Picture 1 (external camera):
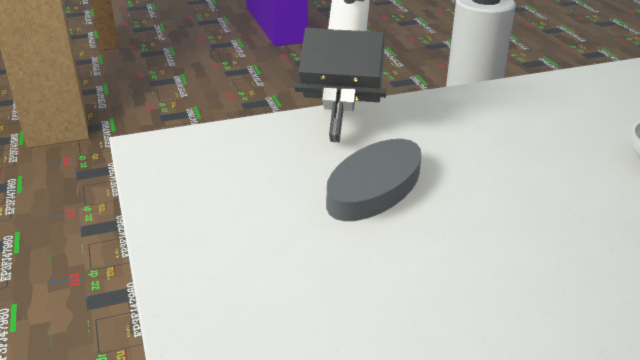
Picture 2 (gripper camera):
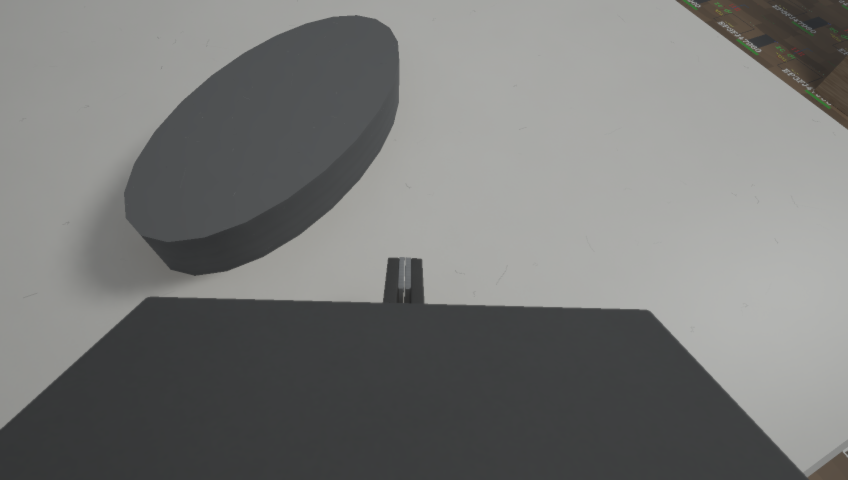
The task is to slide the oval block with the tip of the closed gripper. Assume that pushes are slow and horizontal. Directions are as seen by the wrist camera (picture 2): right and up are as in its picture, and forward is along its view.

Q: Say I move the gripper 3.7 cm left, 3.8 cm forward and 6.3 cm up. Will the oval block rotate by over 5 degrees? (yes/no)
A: yes

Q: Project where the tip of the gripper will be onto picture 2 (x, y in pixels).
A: (315, 115)

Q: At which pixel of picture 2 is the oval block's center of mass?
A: (286, 127)

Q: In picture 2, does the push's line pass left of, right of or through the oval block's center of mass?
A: Right of it
